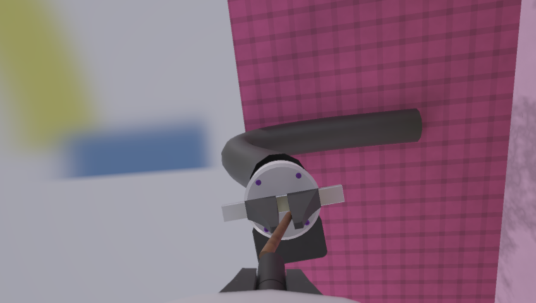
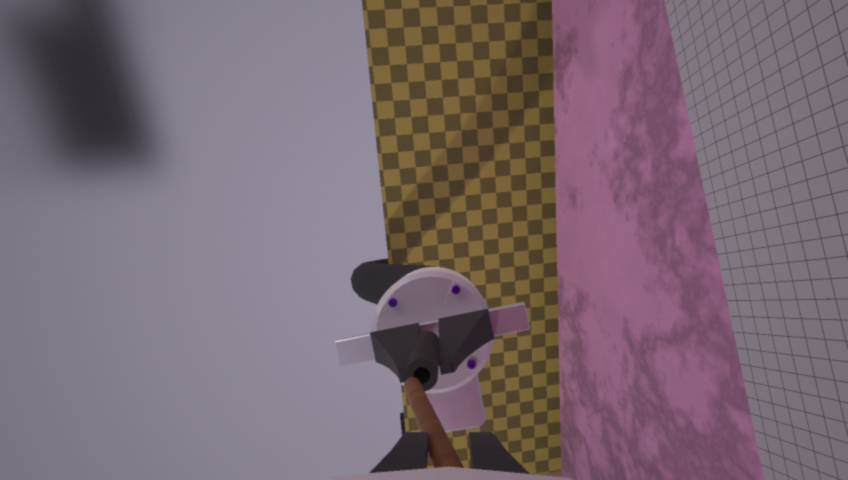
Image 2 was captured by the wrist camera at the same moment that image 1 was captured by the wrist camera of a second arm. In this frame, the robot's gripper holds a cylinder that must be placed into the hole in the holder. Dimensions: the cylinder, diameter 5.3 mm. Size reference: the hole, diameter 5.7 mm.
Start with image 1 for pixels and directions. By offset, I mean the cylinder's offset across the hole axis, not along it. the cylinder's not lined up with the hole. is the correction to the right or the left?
to the right

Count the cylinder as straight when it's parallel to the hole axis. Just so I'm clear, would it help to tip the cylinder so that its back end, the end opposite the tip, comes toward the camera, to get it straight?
No

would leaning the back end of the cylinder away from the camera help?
yes

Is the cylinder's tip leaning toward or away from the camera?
It's leaning away from the camera.

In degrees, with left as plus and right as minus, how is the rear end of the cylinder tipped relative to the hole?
-12°

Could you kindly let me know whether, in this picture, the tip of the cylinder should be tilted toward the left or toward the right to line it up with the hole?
The tip should be tilted toward the right.
